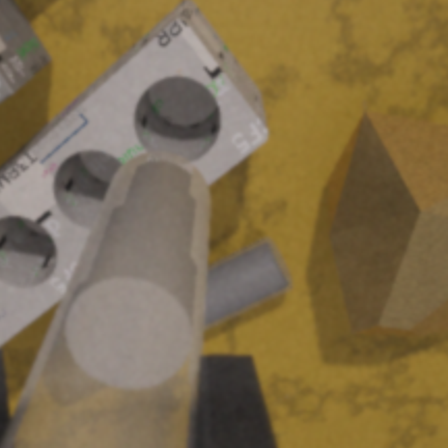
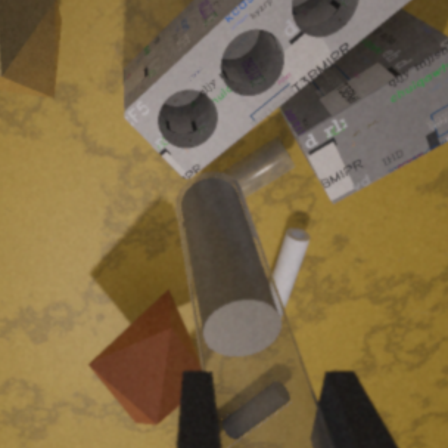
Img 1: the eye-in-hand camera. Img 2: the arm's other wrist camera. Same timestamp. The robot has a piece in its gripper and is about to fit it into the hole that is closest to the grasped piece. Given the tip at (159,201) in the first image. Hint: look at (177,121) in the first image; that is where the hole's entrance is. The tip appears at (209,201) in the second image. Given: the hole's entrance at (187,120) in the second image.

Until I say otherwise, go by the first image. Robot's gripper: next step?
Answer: It's lined up and straight, so guide it straight in.

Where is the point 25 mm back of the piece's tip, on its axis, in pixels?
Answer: (148,247)

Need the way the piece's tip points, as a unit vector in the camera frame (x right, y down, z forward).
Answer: [0.10, -0.50, 0.86]

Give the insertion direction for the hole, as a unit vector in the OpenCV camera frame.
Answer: [0.10, -0.50, 0.86]

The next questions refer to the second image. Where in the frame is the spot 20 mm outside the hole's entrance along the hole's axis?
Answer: (193,141)

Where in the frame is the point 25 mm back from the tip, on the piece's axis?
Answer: (221,247)

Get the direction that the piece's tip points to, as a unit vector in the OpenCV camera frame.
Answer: [-0.06, -0.65, 0.76]

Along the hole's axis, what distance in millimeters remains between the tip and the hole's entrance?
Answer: 65.4 mm

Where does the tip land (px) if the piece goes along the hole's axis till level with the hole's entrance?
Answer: (188,118)

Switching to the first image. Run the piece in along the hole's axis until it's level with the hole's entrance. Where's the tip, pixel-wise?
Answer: (177,124)
